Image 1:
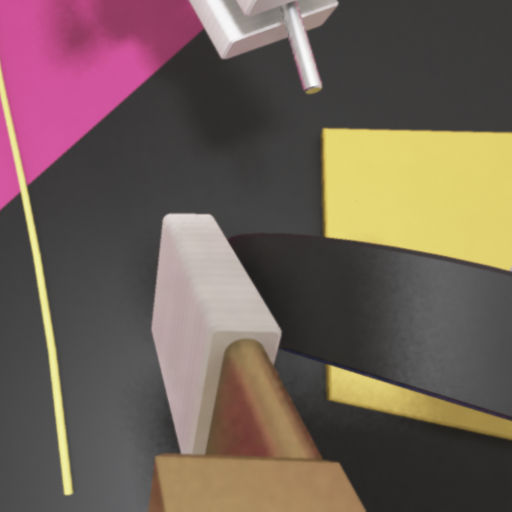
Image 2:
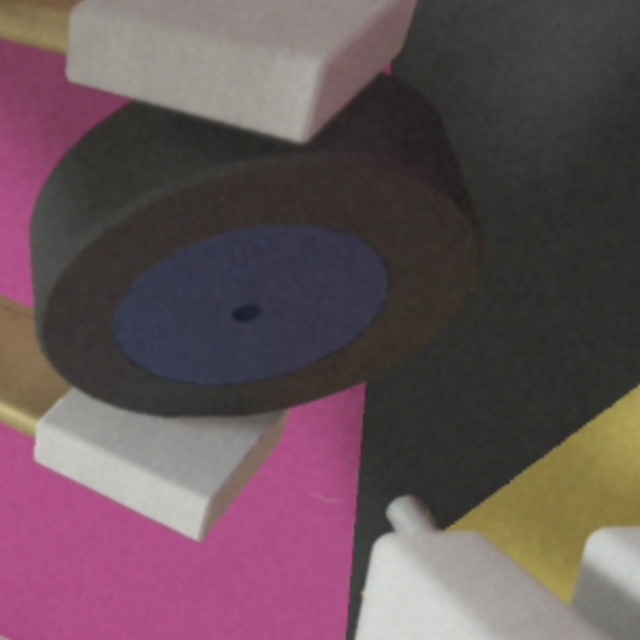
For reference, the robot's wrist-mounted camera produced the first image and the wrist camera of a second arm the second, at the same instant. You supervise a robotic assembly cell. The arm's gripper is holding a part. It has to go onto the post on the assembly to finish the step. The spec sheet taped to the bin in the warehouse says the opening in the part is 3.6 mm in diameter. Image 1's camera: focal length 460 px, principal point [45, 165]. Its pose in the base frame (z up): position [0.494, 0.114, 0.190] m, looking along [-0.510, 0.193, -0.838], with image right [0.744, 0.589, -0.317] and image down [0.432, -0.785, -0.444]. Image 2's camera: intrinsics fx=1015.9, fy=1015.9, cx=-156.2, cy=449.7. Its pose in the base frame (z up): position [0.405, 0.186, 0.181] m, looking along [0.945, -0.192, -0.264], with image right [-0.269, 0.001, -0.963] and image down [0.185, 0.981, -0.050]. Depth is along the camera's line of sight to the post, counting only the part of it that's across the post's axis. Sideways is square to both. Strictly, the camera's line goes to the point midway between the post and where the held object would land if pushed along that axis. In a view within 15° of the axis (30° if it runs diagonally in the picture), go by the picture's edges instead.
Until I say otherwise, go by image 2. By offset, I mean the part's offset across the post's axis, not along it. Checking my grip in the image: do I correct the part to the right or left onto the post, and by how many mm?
Right, 2.9 mm
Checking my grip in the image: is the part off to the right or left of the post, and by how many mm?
Left, 2.9 mm
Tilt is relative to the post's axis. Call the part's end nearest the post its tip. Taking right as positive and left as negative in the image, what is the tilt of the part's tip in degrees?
-15.0°
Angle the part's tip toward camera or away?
toward
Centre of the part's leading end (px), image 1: [384, 280]
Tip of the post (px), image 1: [313, 90]
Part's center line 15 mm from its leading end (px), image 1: [372, 376]
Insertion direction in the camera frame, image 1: [-0.07, -0.94, 0.32]
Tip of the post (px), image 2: [403, 506]
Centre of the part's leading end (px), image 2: [246, 313]
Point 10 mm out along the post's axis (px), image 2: [360, 440]
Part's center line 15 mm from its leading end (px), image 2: [227, 220]
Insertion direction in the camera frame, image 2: [0.00, 0.62, -0.78]
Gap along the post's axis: 36.1 mm
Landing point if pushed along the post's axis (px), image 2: [367, 512]
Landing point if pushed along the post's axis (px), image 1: [324, 82]
